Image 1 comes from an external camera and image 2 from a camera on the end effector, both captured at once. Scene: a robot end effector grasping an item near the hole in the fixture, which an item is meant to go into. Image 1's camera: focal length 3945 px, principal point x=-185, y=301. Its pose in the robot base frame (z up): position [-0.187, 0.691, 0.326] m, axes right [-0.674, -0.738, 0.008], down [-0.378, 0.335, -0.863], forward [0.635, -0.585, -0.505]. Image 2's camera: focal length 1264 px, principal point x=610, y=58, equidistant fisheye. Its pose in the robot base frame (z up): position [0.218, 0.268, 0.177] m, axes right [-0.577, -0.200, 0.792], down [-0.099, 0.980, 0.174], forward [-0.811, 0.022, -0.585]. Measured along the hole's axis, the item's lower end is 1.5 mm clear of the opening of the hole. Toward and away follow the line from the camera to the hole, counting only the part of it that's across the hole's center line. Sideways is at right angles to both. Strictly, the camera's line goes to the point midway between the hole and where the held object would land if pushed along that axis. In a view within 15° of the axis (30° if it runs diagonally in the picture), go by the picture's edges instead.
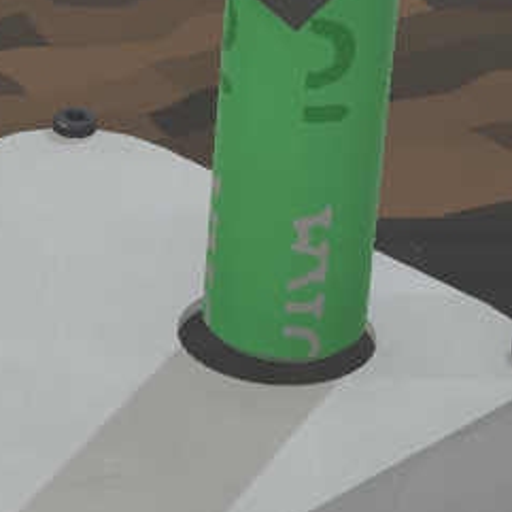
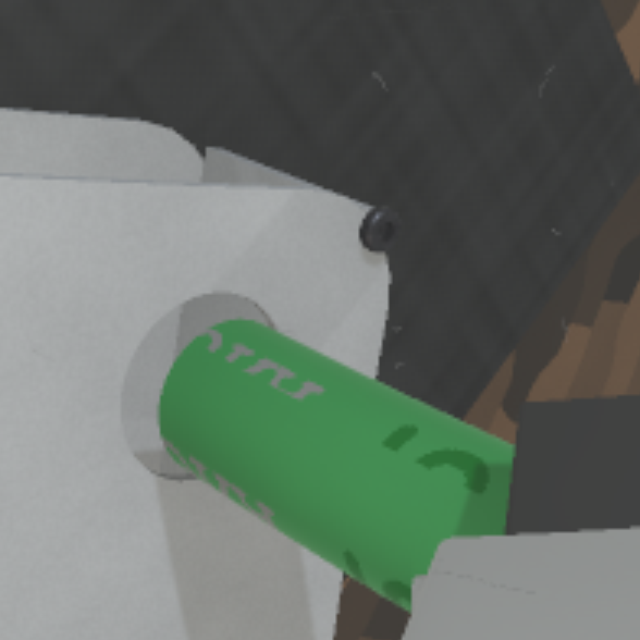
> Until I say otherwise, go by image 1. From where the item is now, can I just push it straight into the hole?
Yes. It's lined up and straight, so slide it straight in.
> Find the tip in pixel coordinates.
x=283, y=328
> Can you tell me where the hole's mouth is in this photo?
x=276, y=333
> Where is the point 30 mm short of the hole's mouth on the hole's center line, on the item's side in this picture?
x=291, y=142
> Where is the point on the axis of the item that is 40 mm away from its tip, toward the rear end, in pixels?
x=305, y=69
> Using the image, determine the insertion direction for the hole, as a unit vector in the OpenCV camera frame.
[-0.01, 0.86, 0.50]
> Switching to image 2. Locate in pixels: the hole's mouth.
x=205, y=388
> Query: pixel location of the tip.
x=218, y=392
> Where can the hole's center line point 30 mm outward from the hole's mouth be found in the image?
x=351, y=475
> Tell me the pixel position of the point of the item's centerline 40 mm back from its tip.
x=427, y=510
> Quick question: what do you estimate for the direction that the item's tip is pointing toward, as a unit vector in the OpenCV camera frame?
[-0.80, -0.17, 0.58]
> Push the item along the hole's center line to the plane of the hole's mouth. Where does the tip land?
x=212, y=389
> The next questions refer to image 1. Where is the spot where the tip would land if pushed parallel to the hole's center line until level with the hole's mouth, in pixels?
x=282, y=337
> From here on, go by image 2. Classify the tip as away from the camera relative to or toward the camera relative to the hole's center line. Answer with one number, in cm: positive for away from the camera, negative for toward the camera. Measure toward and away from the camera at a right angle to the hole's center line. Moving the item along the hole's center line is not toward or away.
0.11
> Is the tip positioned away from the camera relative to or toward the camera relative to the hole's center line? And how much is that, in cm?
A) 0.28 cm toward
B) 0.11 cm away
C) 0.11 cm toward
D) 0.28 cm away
B
